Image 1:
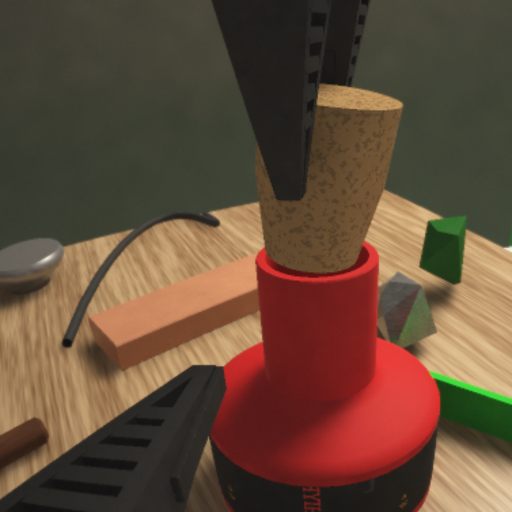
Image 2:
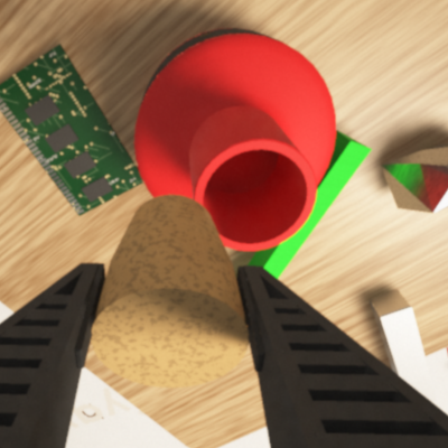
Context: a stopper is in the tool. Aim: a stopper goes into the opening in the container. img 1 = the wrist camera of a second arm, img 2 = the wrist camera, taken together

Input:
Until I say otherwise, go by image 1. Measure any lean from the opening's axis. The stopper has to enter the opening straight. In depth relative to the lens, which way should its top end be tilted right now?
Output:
Away from the lens

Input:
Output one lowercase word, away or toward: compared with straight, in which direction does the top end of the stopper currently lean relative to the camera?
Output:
toward

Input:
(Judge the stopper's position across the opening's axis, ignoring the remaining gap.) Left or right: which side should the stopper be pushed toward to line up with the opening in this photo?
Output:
right

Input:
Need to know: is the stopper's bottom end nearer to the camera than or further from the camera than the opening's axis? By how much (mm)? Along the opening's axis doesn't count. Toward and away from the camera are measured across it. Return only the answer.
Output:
Nearer, 23.0 mm

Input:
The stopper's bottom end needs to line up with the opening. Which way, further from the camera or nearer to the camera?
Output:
Further
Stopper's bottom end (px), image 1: (311, 251)
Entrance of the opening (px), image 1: (317, 254)
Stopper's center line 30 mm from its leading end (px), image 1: (327, 122)
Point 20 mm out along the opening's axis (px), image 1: (315, 184)
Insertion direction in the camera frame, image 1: [-0.02, 0.84, 0.54]
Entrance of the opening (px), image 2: (254, 199)
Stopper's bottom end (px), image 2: (171, 229)
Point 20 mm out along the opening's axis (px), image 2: (268, 235)
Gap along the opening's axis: 10.9 mm
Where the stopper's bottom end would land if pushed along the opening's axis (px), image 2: (172, 210)
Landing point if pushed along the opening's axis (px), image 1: (312, 293)

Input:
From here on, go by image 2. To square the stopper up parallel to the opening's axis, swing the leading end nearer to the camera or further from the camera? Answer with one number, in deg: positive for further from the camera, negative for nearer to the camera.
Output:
8
